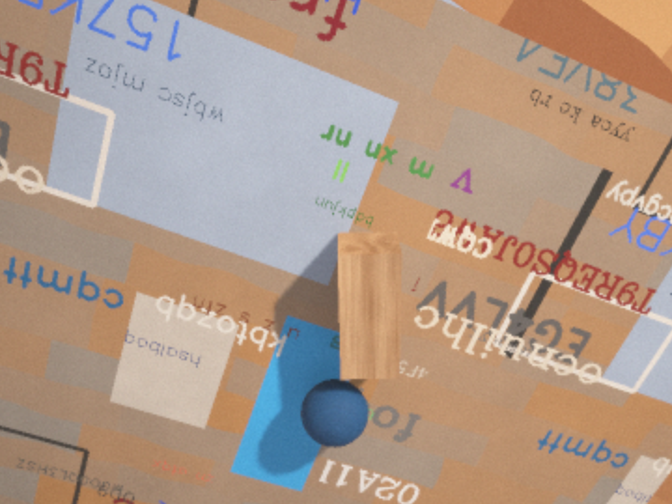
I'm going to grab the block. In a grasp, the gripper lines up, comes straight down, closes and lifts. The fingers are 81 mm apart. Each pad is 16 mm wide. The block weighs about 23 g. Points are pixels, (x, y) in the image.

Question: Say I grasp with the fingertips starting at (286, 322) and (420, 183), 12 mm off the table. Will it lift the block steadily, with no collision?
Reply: No
